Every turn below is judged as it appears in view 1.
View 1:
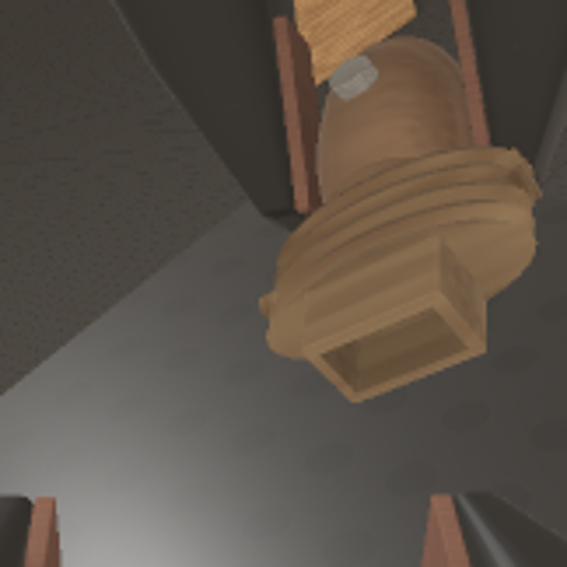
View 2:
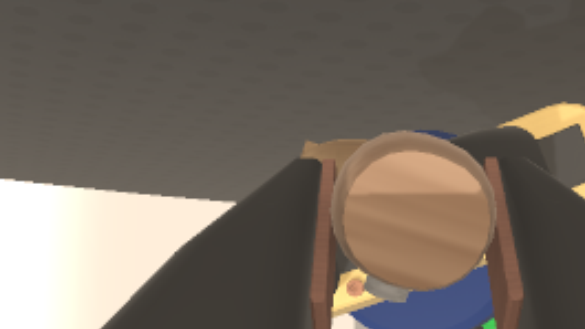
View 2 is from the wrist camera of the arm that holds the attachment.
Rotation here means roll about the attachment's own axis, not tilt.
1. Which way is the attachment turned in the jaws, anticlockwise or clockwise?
Anticlockwise
